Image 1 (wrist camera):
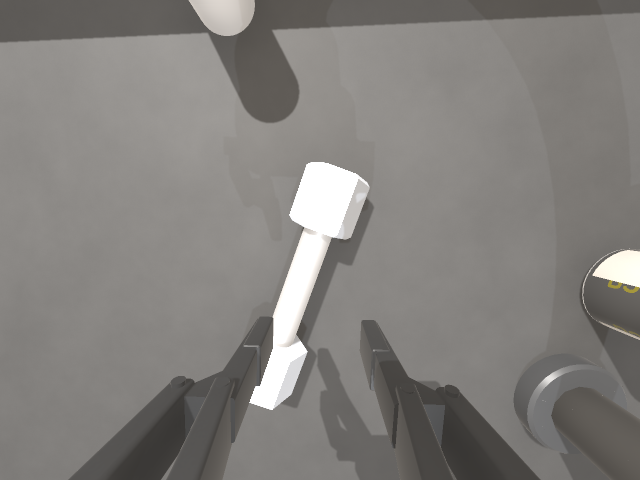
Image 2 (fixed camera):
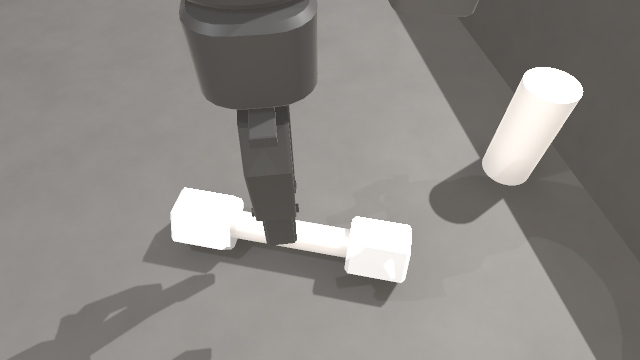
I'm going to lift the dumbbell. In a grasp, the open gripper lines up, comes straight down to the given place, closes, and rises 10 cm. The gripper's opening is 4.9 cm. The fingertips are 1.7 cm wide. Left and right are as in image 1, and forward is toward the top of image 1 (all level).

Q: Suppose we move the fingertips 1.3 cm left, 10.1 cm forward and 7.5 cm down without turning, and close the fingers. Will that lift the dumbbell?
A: No

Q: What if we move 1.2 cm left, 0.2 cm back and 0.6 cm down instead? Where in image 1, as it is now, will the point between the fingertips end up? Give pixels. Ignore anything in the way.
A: [297, 332]

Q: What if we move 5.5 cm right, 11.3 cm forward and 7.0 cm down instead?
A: [389, 153]

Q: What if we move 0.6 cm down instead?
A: [317, 329]

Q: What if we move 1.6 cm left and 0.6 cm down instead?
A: [289, 329]
